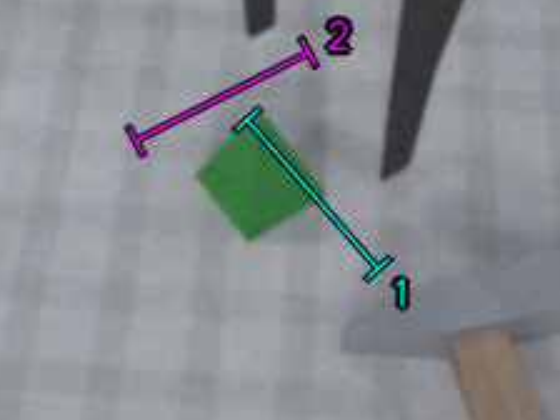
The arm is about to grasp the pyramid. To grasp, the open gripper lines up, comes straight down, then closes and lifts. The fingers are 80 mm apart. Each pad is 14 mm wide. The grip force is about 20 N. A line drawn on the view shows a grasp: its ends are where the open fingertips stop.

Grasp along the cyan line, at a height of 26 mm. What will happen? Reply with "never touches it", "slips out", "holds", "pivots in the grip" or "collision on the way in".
holds
